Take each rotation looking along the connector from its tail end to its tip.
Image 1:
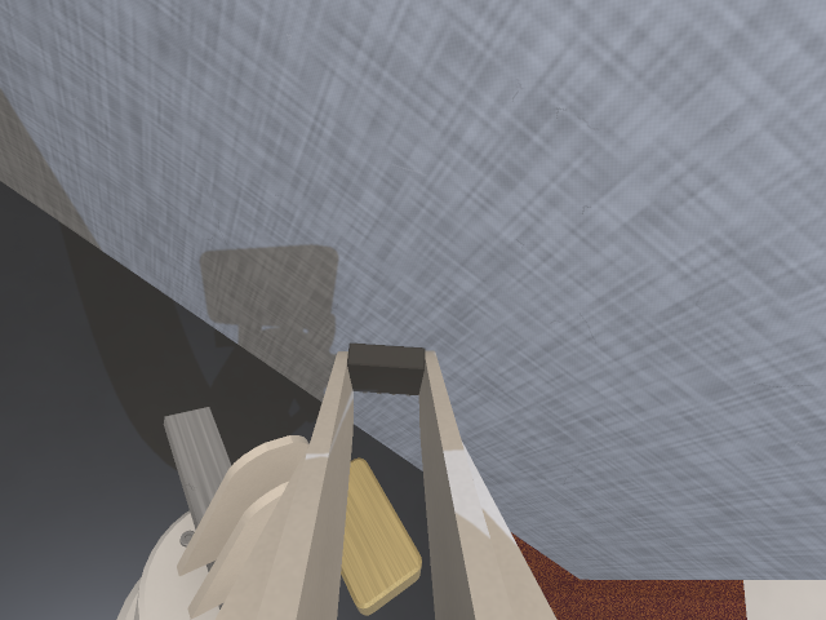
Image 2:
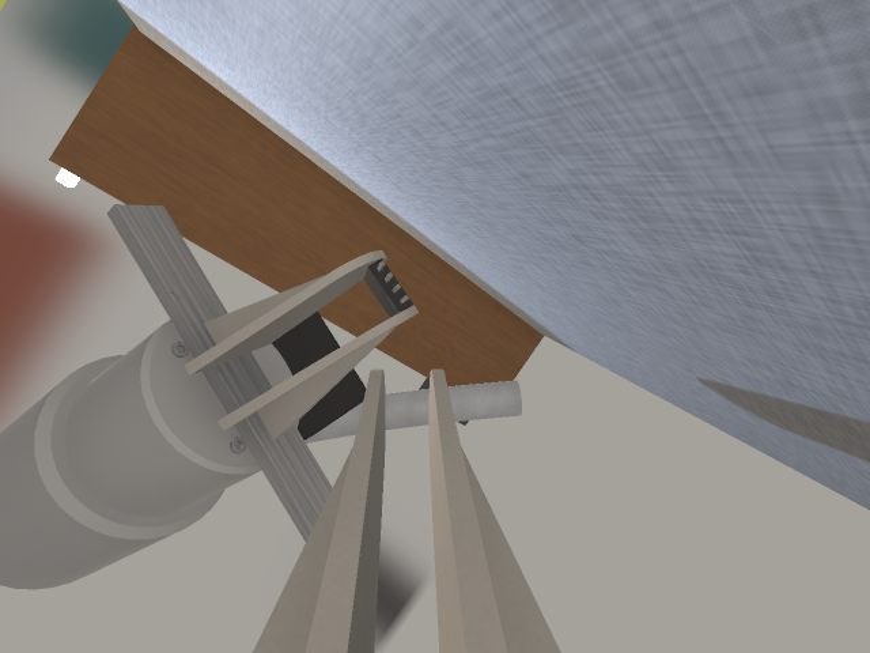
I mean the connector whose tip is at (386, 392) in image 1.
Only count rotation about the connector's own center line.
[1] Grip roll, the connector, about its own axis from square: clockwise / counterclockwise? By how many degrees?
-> 4° clockwise
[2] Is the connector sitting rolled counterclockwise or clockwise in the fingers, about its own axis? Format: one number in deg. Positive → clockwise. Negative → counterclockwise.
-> 4
